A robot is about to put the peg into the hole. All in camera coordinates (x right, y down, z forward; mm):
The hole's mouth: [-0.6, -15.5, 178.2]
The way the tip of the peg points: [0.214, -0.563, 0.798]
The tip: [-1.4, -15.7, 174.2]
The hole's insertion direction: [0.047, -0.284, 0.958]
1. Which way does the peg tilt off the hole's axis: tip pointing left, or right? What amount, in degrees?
10° right
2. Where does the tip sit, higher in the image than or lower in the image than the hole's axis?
Higher
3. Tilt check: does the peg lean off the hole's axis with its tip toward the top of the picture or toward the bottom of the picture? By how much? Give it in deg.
18° up
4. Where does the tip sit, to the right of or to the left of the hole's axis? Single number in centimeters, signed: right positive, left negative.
-0.06
